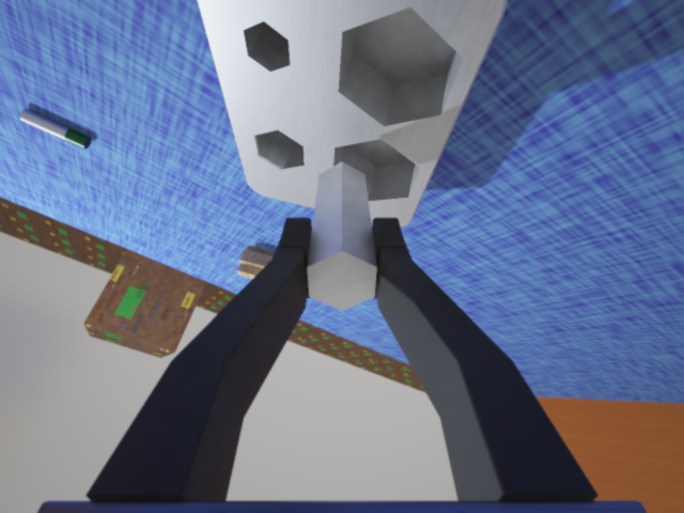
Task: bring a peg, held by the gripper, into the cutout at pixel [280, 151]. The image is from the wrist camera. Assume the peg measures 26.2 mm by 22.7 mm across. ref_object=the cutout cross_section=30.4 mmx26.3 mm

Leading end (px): [342, 186]
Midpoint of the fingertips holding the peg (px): [342, 244]
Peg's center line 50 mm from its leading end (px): [342, 242]
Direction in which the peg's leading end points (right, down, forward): [0.00, -0.59, 0.81]
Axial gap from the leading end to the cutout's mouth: 19 mm
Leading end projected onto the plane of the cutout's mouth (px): [350, 158]
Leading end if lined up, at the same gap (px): [269, 178]
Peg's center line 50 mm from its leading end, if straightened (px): [315, 275]

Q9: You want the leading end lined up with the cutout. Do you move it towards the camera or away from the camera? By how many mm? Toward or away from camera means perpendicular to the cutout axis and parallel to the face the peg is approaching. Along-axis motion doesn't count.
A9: Away, 17 mm

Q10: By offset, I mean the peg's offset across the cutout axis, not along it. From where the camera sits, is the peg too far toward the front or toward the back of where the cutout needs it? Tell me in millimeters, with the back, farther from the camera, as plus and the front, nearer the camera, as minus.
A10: -17 mm

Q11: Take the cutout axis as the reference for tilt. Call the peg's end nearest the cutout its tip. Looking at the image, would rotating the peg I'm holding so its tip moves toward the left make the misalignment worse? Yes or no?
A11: Yes

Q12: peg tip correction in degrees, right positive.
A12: 4

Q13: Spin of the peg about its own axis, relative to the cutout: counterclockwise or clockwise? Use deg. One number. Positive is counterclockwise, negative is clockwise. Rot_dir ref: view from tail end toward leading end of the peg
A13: 7

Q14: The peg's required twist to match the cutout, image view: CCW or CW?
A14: CW

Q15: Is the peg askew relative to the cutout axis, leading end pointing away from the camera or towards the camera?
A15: Away

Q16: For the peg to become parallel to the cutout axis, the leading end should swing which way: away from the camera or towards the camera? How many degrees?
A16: Towards, 30°
